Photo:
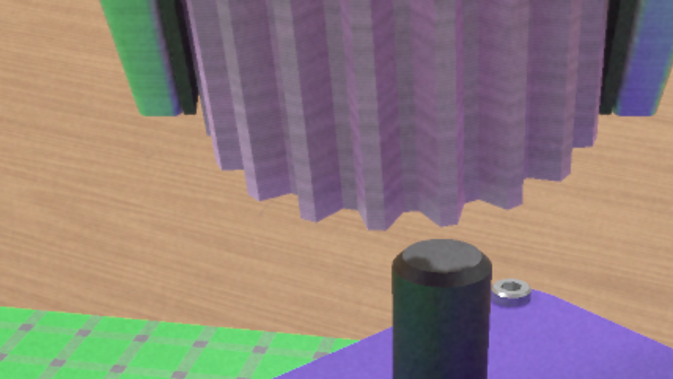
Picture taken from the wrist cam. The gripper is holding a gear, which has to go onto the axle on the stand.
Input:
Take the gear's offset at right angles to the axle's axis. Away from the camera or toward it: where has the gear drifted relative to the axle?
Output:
Toward it
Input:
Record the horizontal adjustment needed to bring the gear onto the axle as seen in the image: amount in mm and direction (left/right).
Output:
4.4 mm right
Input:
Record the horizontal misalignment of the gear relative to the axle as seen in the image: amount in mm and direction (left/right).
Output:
4.4 mm left
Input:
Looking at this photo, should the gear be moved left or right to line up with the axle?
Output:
It should be moved right.
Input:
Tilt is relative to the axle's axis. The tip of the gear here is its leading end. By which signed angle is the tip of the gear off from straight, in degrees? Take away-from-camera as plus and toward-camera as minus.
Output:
+13.8°
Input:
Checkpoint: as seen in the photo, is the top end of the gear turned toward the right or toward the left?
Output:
left
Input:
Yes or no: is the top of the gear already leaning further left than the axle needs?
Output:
yes
